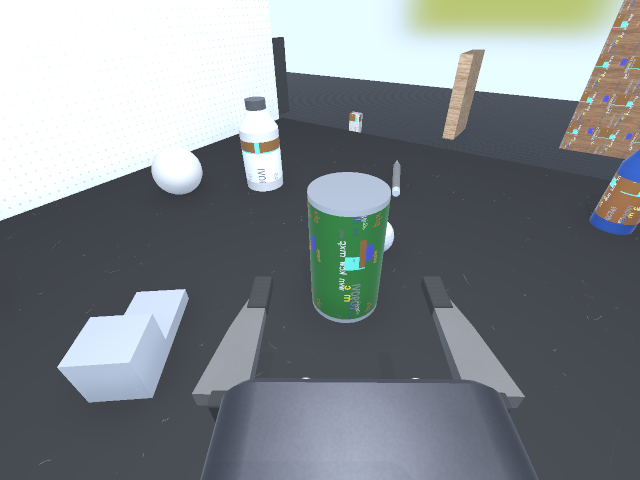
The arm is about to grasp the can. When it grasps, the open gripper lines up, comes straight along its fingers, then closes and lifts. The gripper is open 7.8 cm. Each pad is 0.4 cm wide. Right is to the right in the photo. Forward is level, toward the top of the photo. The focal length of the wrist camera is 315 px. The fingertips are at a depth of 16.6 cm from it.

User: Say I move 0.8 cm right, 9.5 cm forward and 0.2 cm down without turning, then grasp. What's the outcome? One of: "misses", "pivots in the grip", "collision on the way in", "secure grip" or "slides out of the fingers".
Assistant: secure grip

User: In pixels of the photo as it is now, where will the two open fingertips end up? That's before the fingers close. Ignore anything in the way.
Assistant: (298, 197) and (399, 196)

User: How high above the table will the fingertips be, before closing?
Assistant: 12.0 cm

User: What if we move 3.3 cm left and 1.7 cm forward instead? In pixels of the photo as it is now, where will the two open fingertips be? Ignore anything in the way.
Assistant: (219, 261) and (355, 260)

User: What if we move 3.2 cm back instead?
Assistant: (264, 330) and (439, 330)
